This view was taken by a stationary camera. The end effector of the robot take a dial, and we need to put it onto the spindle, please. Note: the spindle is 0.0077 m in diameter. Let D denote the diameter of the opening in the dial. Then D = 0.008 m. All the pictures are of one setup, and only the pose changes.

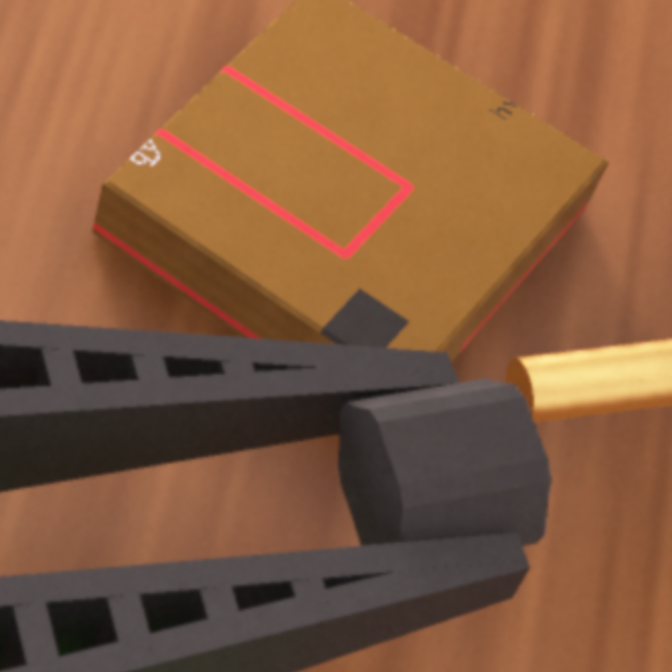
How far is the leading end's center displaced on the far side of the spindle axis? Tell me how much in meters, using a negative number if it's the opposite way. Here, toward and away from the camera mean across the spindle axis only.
-0.005
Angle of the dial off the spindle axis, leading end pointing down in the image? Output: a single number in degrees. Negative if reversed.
-3
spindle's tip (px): (519, 390)
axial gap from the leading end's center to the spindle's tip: 0.004 m

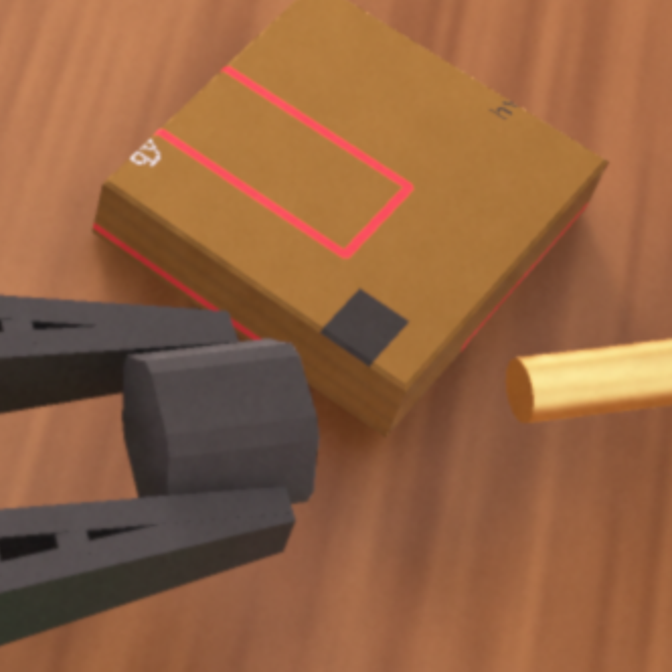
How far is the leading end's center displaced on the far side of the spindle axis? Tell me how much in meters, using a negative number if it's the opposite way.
0.000
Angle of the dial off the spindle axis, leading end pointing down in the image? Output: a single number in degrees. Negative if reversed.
0
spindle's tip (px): (519, 390)
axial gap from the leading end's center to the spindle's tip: 0.028 m

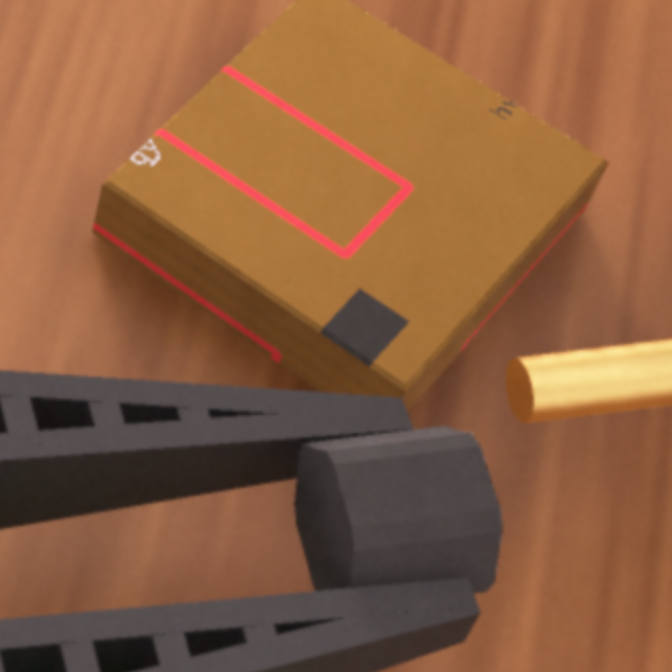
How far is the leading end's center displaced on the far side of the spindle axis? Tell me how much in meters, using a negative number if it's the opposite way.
-0.001
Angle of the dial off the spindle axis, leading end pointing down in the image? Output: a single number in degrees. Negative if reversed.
0
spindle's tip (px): (519, 390)
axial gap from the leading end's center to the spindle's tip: 0.009 m

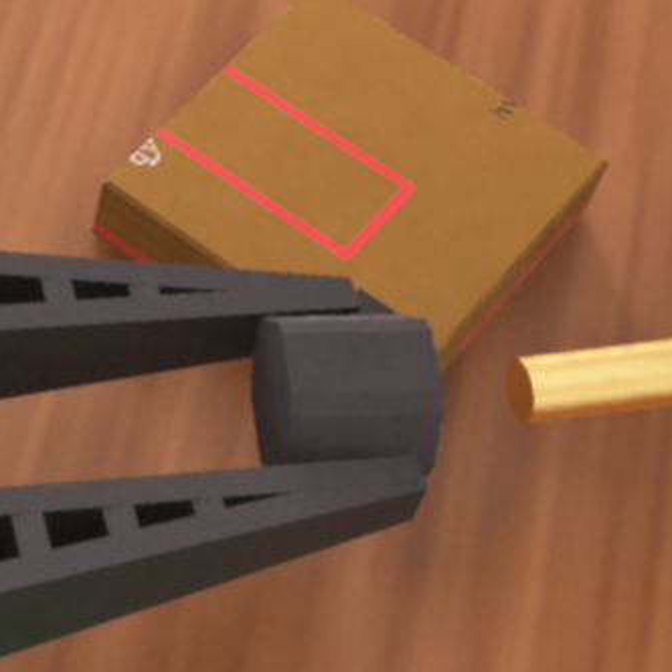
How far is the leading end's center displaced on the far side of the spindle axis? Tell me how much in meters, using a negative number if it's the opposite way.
0.001
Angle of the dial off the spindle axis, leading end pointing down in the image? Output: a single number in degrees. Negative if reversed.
6
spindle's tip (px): (519, 390)
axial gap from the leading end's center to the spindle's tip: 0.012 m

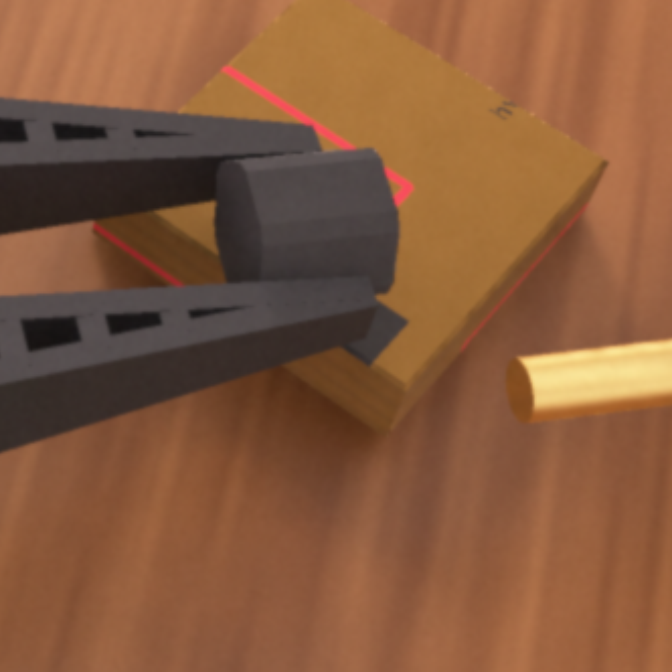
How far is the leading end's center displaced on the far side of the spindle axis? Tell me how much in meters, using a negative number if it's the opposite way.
0.020
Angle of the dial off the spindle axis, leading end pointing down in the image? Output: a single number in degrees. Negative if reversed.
0
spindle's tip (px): (519, 390)
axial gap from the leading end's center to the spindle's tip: 0.008 m

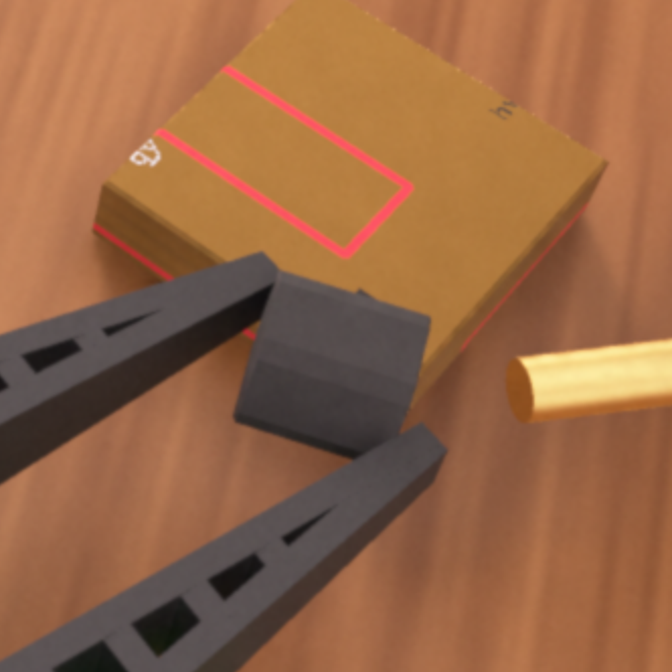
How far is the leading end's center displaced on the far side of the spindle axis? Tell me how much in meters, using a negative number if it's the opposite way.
-0.003
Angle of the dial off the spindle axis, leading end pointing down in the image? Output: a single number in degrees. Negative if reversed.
25
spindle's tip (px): (519, 390)
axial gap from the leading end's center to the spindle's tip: 0.015 m

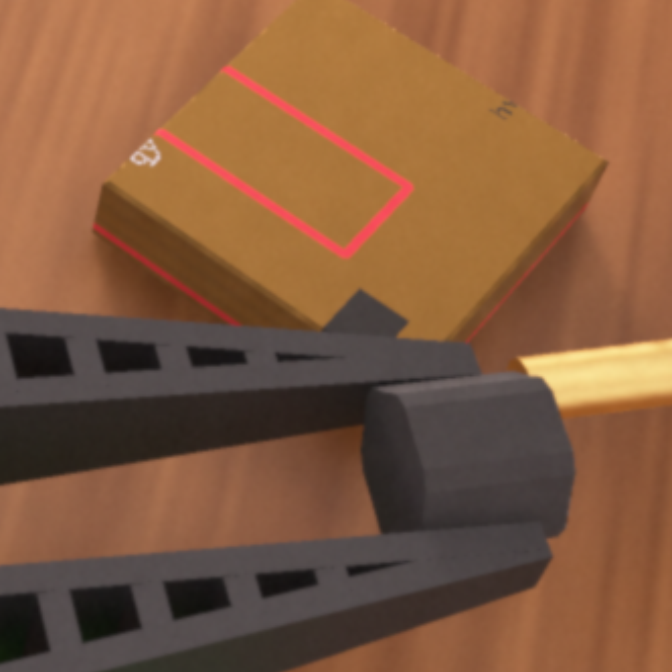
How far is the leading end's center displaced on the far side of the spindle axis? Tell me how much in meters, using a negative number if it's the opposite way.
-0.005
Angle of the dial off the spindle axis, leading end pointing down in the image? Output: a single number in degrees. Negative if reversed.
0
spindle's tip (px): (519, 390)
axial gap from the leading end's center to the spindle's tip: 0.001 m

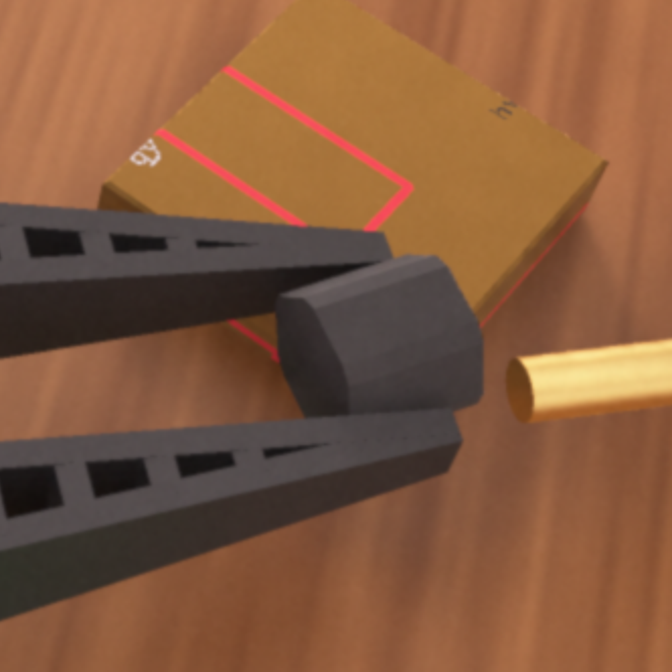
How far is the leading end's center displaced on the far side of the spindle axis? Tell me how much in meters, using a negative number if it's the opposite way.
0.005
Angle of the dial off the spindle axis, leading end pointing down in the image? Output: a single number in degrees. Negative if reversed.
-11
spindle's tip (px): (519, 390)
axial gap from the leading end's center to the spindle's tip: 0.006 m
